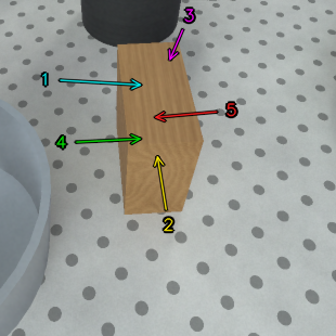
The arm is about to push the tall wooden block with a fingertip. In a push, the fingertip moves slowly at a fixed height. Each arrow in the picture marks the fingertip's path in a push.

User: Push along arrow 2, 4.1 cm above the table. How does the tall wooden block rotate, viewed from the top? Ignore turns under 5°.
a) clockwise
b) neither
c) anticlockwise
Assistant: b

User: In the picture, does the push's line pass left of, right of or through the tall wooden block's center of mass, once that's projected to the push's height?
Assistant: Through it

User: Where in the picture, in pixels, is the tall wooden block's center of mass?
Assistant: (150, 130)

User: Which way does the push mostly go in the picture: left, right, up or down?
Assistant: up

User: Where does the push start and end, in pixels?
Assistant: From (166, 209) to (157, 156)
